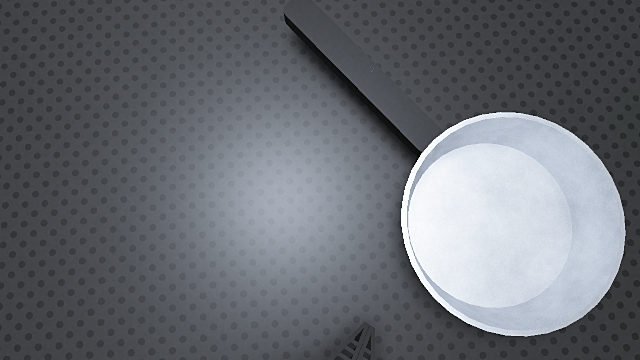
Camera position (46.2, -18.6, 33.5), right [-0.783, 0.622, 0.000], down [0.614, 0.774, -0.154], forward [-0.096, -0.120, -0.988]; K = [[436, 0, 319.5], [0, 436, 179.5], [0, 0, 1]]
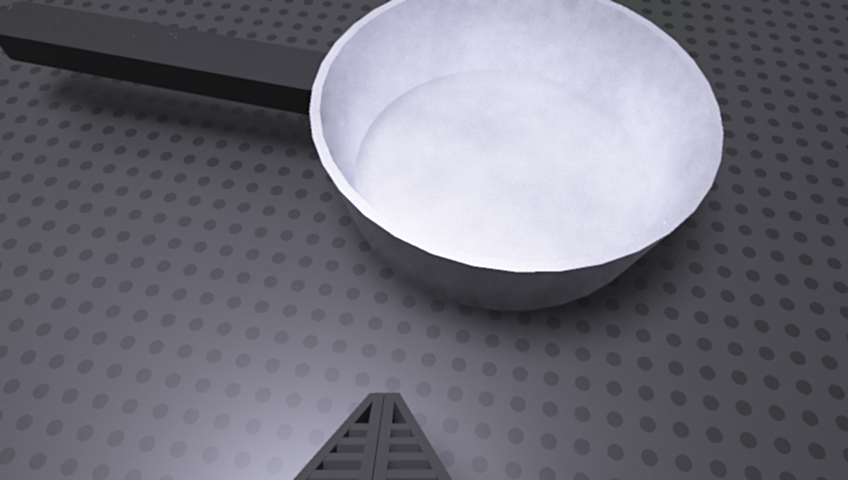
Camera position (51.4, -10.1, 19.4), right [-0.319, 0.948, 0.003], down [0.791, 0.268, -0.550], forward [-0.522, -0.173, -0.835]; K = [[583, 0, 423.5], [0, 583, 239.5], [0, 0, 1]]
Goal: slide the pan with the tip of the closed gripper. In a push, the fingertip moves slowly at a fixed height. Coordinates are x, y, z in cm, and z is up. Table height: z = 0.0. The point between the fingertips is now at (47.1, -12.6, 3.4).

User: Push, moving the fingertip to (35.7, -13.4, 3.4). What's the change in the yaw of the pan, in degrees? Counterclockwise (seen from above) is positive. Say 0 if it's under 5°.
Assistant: 0

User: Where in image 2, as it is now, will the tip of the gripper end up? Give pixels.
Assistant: (470, 120)

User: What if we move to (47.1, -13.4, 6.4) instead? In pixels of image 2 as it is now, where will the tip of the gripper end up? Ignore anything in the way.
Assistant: (345, 361)
